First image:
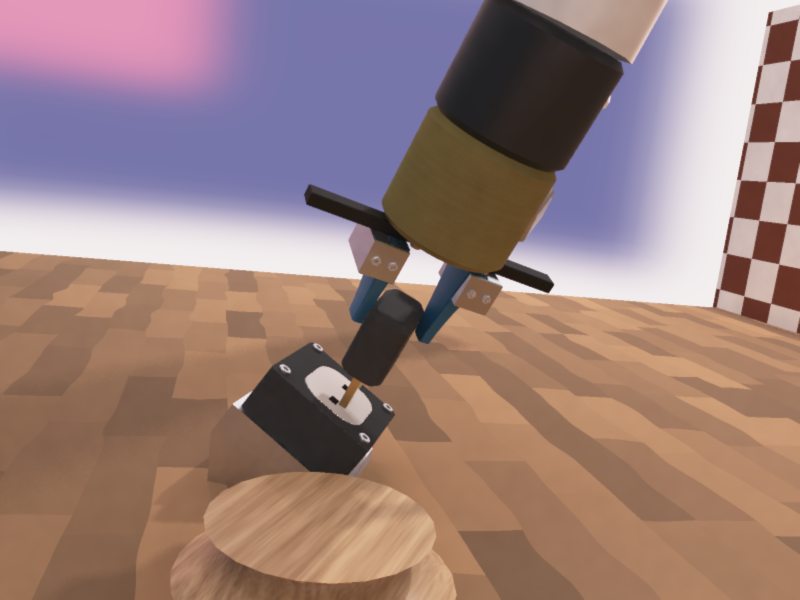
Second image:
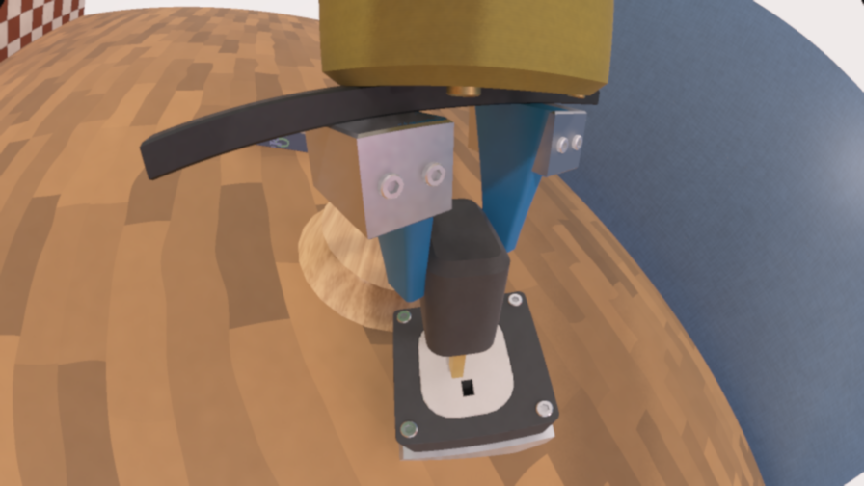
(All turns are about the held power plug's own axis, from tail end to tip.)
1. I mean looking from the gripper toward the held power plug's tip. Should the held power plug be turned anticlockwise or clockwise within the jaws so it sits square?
Anticlockwise
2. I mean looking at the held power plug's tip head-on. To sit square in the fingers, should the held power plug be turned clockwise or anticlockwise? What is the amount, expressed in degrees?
Clockwise, 30 degrees
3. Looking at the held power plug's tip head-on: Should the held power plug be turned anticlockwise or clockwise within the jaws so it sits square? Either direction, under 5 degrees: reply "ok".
Clockwise
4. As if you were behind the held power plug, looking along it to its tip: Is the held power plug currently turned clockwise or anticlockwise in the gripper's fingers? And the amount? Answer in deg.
Clockwise, 30 degrees
